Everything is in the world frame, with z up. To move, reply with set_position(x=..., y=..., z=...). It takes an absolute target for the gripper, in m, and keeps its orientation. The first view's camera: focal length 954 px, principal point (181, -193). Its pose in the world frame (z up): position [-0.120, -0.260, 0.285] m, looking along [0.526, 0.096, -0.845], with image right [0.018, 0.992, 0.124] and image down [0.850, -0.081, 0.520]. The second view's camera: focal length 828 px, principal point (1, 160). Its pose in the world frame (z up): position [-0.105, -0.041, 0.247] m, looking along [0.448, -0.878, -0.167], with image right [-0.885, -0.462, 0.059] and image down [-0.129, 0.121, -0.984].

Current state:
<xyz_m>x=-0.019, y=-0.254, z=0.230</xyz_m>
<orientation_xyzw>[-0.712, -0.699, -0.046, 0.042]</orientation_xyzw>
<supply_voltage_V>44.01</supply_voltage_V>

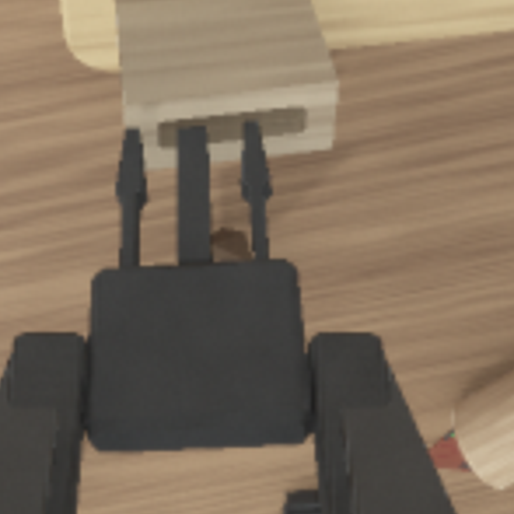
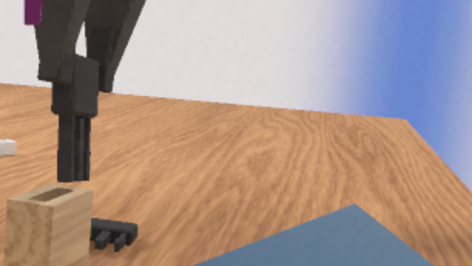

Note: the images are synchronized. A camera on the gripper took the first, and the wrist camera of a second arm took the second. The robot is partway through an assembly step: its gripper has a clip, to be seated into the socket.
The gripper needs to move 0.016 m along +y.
set_position(x=-0.019, y=-0.238, z=0.230)
